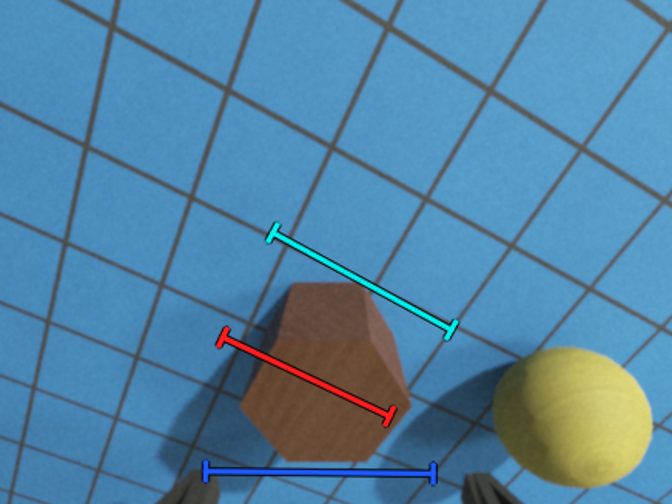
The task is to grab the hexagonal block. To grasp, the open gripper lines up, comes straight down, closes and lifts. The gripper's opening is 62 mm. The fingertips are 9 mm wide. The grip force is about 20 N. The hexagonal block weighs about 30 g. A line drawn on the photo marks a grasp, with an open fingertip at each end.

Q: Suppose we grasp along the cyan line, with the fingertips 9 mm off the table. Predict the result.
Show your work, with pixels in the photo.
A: Open fingertips: (272, 232) and (451, 329)
Way in: clear.
The fingers overlap it by 30 mm from their tips.
They only catch its edge, so the first finger pushes it aside.
Answer: A finger catches its edge, and pushes it aside.
